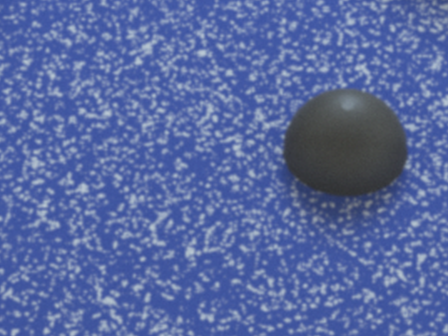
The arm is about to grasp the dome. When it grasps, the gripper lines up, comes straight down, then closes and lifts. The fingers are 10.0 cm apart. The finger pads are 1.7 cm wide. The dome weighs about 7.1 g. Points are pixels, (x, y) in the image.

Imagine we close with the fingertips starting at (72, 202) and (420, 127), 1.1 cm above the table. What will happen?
It slips out of the fingers as they lift.
